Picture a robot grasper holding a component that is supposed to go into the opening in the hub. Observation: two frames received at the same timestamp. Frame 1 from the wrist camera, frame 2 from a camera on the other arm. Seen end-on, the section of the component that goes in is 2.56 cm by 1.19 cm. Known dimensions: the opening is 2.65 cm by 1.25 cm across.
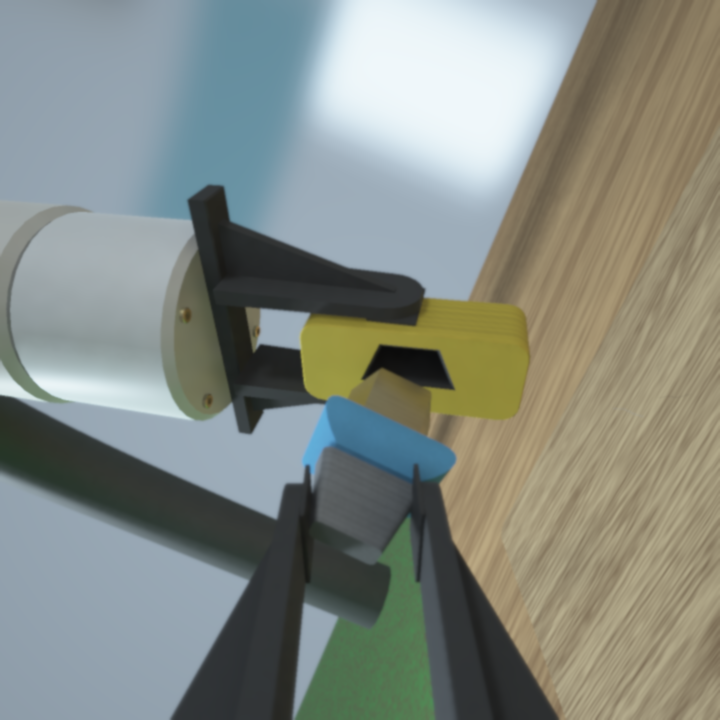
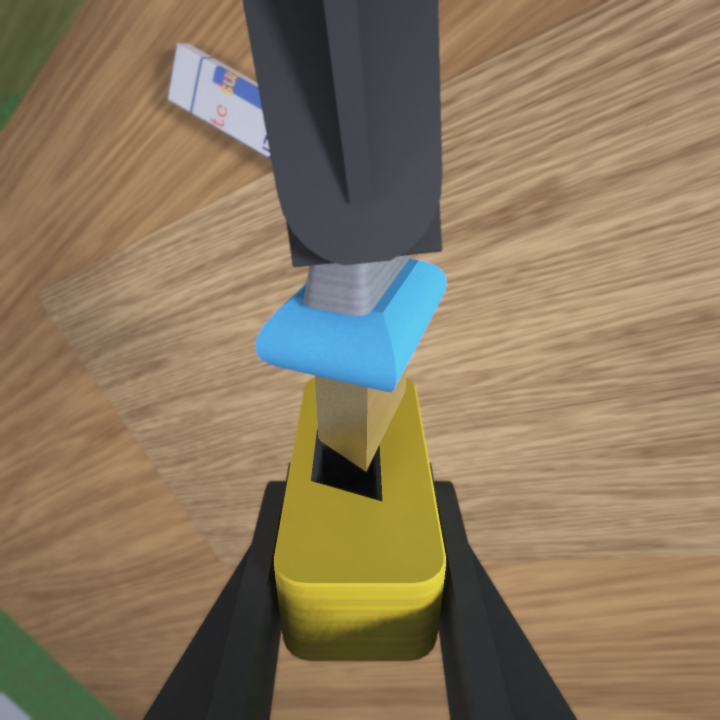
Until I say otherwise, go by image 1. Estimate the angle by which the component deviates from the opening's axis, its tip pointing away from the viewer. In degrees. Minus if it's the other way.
-1
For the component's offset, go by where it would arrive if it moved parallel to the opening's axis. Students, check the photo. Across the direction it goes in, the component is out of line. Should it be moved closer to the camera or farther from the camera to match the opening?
Closer
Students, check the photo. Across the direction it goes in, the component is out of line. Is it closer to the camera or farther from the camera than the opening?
Farther
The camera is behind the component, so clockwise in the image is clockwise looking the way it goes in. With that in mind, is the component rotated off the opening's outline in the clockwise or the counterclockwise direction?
It's rotated off in the clockwise direction.
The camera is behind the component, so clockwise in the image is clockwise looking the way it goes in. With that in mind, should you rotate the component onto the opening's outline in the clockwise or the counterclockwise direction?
Rotate it in the counterclockwise direction.
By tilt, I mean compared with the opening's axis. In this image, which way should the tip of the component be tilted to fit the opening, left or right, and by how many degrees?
Left, 5 degrees
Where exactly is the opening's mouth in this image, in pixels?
[408, 366]
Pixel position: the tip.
[399, 392]
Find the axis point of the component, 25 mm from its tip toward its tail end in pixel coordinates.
[376, 454]
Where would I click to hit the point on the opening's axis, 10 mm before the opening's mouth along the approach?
[403, 387]
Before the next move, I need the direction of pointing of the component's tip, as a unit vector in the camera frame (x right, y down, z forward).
[0.29, -0.58, 0.76]
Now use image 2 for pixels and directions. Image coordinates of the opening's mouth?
[347, 453]
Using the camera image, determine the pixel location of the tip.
[360, 424]
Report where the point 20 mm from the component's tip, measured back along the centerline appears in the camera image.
[360, 343]
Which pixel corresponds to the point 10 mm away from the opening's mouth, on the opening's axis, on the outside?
[346, 415]
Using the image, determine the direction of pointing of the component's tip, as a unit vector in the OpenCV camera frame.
[0.00, 0.82, 0.57]
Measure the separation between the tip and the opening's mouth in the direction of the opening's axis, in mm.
9.0 mm
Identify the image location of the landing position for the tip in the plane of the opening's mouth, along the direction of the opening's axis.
[360, 457]
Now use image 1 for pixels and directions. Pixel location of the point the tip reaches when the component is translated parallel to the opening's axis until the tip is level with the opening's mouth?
[403, 373]
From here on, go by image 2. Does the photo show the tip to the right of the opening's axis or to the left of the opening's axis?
Right
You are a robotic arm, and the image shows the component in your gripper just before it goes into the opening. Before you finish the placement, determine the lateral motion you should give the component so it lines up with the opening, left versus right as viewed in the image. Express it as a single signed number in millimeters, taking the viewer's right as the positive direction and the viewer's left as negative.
-2.9 mm
